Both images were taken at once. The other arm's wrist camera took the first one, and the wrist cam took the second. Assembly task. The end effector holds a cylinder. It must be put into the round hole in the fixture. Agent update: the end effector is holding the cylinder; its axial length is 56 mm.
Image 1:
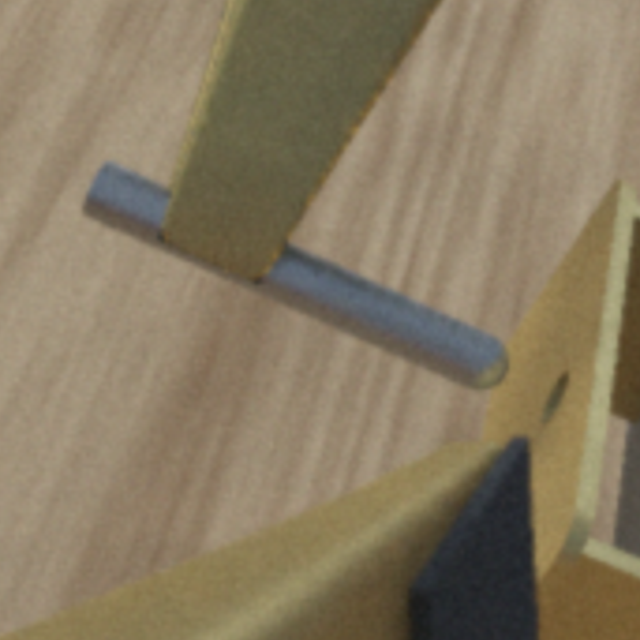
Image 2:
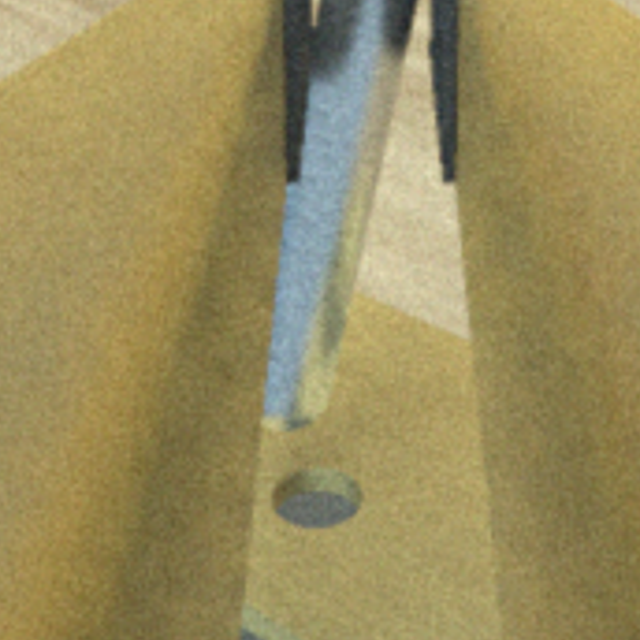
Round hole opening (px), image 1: (555, 397)
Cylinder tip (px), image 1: (506, 373)
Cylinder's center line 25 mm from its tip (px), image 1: (327, 292)
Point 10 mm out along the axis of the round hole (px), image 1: (487, 367)
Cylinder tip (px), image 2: (278, 420)
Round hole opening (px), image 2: (316, 497)
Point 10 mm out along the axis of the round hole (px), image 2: (315, 398)
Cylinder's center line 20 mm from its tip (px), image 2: (322, 217)
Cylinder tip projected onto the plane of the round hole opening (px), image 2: (279, 498)
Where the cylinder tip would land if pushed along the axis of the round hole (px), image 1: (561, 398)
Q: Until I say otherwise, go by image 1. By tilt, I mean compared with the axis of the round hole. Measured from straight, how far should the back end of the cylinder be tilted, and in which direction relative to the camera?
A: 12°, toward the camera
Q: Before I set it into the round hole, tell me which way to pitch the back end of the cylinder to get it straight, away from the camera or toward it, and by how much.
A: Toward the camera by 12°
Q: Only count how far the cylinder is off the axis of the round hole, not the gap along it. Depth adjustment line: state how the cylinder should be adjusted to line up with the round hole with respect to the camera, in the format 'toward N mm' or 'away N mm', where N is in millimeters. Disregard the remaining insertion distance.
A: away 3.2 mm
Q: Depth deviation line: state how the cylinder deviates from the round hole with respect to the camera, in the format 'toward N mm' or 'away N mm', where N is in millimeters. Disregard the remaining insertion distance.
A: toward 3.2 mm
